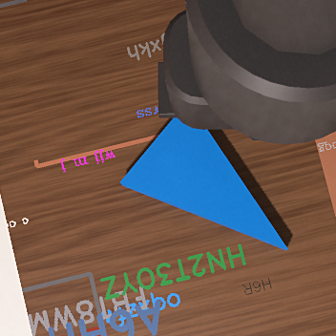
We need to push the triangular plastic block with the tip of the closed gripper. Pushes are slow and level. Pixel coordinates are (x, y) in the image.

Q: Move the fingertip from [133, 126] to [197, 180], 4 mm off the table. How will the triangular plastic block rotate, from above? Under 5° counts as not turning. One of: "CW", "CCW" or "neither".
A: neither
